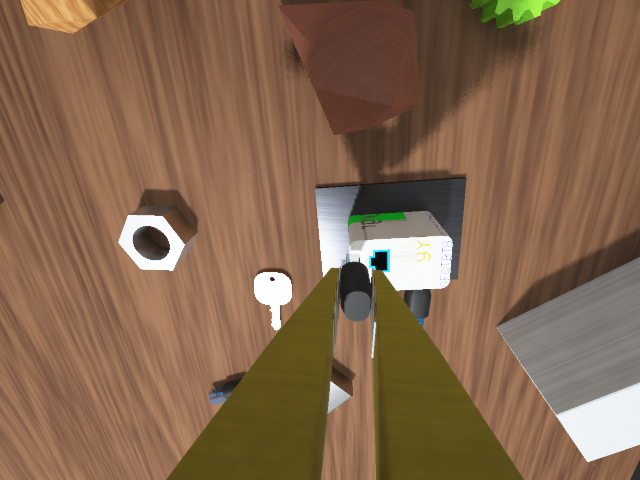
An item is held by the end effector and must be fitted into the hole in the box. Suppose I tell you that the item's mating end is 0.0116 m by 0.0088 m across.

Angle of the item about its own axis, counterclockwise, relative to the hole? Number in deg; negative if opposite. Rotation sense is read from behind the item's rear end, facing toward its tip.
-4

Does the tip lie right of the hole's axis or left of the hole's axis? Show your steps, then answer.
Tip at (352, 263), hole at (381, 261)
Gap along the axis ≈ 12.5 mm
Pushed straight in, it lands at (351, 253)
Its miss has a component of 28.3 px left
Scale that way ≈ 1.84 px/mm
Offset = 28.3 / 1.84 = 15.4 mm
Final answer: Left

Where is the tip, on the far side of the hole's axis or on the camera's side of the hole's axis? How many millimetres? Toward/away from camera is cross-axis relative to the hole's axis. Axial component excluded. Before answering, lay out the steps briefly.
Tip at (352, 263), hole at (381, 261)
Gap along the axis ≈ 12.5 mm
Pushed straight in, it lands at (351, 253)
Its miss has a component of 12.7 px towards the camera
Scale that way ≈ 1.64 px/mm
Offset = 12.7 / 1.64 = 7.7 mm
Final answer: 7.7 mm to the camera's side

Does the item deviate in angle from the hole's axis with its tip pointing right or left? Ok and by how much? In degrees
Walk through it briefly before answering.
Tip at (352, 263)
30 mm back along its center line: (356, 295)
If it were straight, that would be at (354, 295)
The difference has a component of 1.5 px right
At about 2.34 px/mm, that's 1.5 / 2.34 = 0.6 mm
Its rear end leans asin(0.6 / 30) = 1° that way, so its tip points left
Final answer: 1 degree left
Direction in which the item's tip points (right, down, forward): [0.03, -0.40, 0.92]
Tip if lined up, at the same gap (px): (384, 272)
